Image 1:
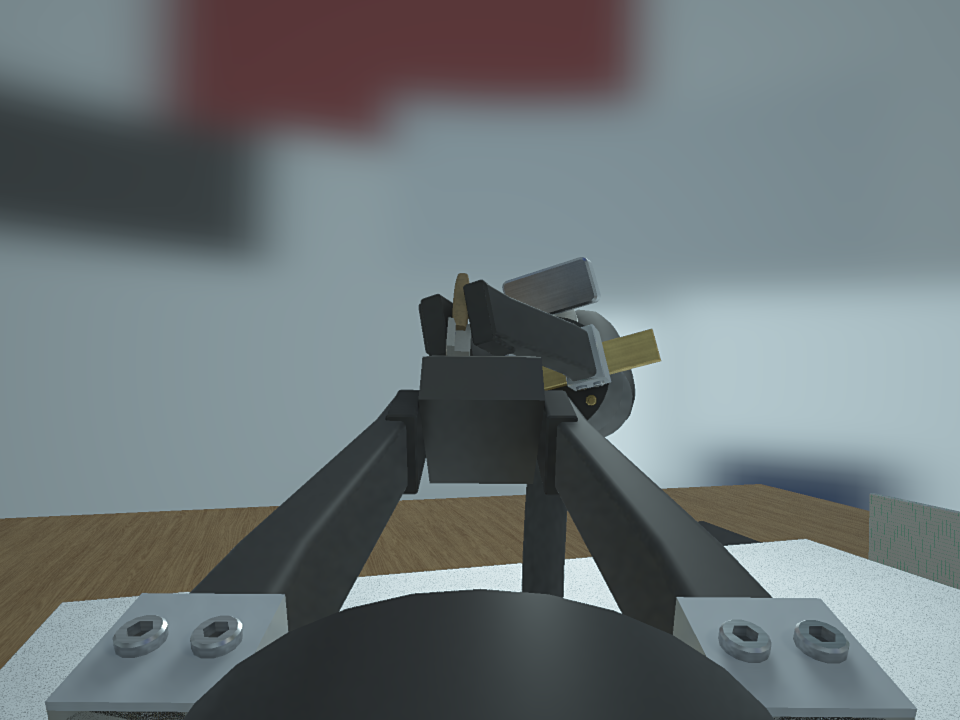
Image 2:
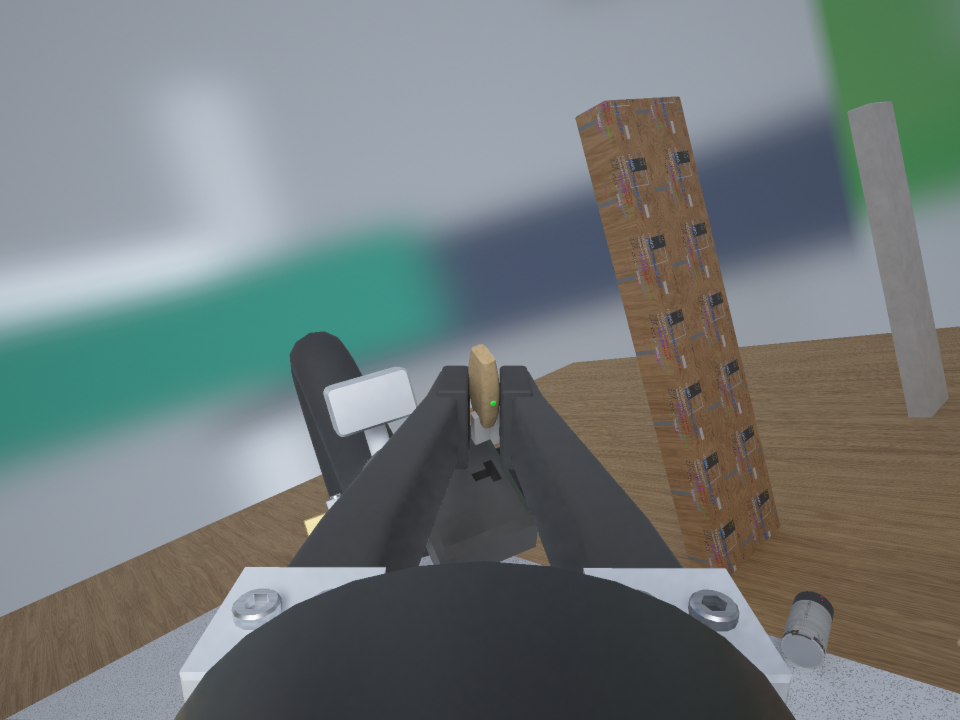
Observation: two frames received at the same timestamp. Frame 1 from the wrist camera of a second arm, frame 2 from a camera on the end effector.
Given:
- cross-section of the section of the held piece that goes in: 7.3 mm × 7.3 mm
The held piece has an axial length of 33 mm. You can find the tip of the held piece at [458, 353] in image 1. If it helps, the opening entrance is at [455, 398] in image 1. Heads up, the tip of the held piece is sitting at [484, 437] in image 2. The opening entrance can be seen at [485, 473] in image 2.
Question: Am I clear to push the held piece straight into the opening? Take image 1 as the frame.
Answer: No. Twist the held piece 3° clockwise, as seen from its rear end. Then slide it straight in.
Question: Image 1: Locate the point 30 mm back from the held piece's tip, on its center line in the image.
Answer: [462, 286]
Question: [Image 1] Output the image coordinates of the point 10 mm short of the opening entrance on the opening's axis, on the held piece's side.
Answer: [456, 371]
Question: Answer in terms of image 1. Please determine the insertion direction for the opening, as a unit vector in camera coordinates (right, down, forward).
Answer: [-0.01, 0.76, -0.64]
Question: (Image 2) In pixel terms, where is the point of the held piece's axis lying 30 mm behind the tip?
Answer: [483, 361]
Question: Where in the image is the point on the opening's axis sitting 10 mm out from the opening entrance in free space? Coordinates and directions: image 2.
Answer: [485, 453]
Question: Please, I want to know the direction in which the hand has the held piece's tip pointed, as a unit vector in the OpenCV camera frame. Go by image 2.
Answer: [0.02, 0.72, 0.69]
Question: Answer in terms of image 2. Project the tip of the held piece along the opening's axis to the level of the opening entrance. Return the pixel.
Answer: [484, 473]
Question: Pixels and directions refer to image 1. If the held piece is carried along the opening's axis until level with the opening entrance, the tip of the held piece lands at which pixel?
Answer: [456, 398]
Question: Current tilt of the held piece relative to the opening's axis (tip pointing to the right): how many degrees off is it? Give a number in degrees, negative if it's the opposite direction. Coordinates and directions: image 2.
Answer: 1
